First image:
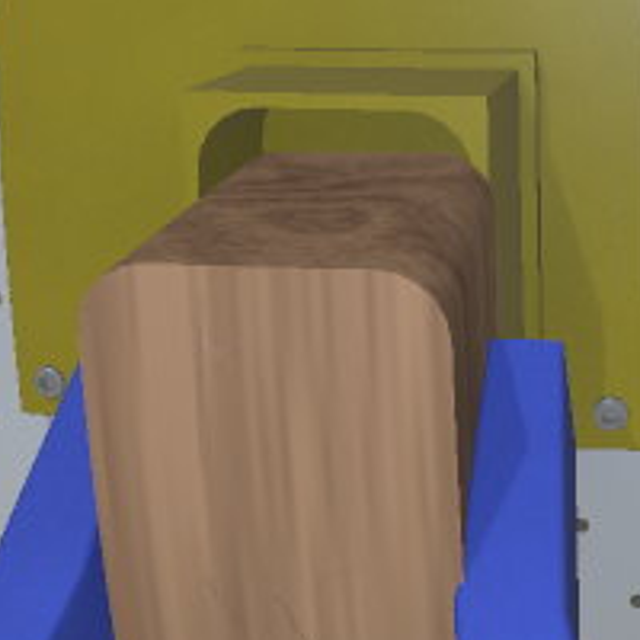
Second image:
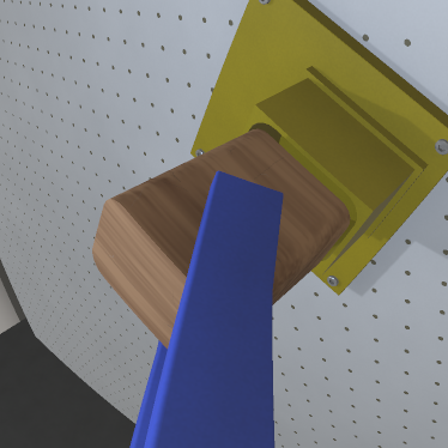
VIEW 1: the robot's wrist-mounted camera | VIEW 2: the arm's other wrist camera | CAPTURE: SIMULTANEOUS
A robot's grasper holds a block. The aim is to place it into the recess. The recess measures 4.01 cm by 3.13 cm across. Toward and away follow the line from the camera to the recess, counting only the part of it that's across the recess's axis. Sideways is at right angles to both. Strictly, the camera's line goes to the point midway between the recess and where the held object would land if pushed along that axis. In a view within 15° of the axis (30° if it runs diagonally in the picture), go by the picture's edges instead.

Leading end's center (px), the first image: [365, 323]
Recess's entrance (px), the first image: [337, 289]
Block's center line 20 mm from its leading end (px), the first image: [334, 383]
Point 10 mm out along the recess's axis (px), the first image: [313, 313]
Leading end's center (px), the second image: [282, 200]
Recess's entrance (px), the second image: [289, 194]
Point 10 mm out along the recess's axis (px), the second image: [267, 211]
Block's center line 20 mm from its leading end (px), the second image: [235, 232]
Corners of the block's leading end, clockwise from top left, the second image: [254, 120], [357, 215], [310, 273], [220, 186]
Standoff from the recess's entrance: 7.5 mm
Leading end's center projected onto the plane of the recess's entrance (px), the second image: [299, 188]
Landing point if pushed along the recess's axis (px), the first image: [381, 303]
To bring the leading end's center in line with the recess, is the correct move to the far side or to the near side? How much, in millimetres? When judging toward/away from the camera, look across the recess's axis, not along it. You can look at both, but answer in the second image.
5.2 mm to the far side
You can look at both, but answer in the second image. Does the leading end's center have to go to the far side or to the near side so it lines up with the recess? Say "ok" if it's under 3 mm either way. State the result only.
Far side
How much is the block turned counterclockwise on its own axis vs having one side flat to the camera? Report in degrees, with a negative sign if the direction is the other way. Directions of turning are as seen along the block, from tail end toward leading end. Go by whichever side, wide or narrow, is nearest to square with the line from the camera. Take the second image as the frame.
16
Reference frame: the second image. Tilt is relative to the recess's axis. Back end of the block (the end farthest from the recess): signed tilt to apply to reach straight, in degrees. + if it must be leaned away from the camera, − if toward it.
5°
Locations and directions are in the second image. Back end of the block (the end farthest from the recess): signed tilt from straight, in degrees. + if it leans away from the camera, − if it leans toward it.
-5°
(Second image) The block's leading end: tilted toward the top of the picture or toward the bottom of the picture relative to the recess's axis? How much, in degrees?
2 degrees down
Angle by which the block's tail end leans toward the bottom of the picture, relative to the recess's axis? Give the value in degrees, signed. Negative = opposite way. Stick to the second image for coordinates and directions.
-2
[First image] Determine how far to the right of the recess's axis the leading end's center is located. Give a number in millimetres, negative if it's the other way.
5.0
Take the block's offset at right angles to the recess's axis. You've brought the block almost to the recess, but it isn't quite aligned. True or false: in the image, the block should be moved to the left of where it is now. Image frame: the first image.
True
